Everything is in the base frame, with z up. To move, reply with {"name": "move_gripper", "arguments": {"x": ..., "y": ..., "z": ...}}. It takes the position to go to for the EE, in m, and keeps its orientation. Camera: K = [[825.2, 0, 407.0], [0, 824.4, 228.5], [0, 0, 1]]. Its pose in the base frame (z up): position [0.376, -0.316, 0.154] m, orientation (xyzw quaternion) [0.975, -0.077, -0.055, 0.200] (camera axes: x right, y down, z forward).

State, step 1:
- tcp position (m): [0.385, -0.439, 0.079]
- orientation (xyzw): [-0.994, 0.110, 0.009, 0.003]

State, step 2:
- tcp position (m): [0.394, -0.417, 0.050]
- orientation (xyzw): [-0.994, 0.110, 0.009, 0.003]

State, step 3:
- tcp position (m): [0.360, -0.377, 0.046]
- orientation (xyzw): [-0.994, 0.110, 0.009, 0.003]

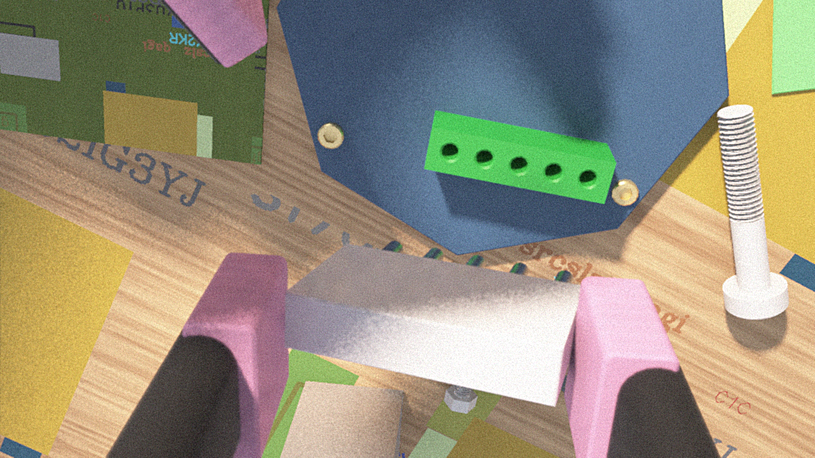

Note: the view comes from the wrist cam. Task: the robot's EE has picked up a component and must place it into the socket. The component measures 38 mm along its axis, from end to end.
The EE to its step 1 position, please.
{"name": "move_gripper", "arguments": {"x": 0.385, "y": -0.439, "z": 0.079}}
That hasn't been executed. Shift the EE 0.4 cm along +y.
{"name": "move_gripper", "arguments": {"x": 0.360, "y": -0.373, "z": 0.046}}
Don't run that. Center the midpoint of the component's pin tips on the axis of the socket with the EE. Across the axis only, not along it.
{"name": "move_gripper", "arguments": {"x": 0.370, "y": -0.374, "z": 0.046}}
